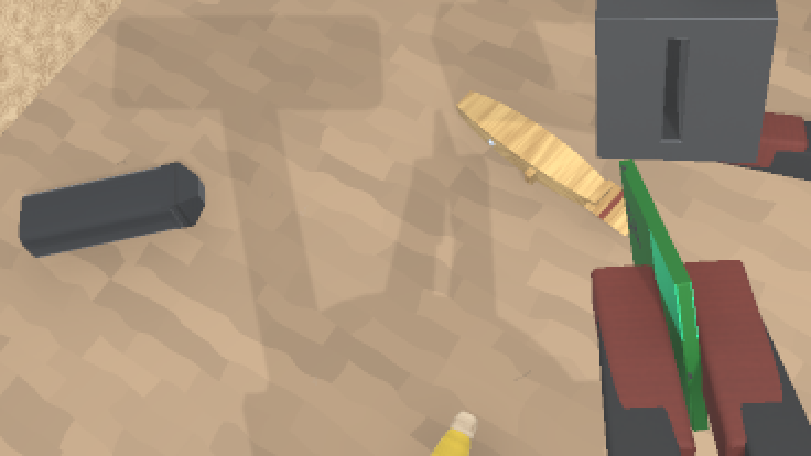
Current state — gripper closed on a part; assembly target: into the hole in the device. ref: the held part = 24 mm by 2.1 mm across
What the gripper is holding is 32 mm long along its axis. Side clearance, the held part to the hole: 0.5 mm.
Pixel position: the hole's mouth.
(673,93)
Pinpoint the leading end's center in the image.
(634,225)
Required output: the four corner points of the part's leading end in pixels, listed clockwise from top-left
(618,160), (632,157), (649,286), (636,288)
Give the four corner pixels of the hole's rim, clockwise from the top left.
(667,40), (687,40), (679,141), (662,140)
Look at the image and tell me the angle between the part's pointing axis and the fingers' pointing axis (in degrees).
11 deg
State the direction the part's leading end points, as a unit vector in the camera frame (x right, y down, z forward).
[0.01, -0.39, 0.92]
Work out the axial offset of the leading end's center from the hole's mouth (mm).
29.5 mm
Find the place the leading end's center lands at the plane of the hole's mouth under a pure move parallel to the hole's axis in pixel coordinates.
(633,92)
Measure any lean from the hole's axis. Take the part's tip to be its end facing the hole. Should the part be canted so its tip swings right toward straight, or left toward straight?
Right
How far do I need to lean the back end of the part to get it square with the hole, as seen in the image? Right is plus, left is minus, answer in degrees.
-13°
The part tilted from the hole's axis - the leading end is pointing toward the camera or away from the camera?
Away
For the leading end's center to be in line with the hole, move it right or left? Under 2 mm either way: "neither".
Right
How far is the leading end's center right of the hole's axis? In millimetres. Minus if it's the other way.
-6.8
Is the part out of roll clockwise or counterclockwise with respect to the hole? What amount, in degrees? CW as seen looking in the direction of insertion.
Counterclockwise, 6 deg
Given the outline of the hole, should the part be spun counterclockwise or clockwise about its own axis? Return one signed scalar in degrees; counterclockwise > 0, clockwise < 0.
-6
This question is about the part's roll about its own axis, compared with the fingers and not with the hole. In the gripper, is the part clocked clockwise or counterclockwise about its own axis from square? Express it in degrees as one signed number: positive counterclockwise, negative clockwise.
5
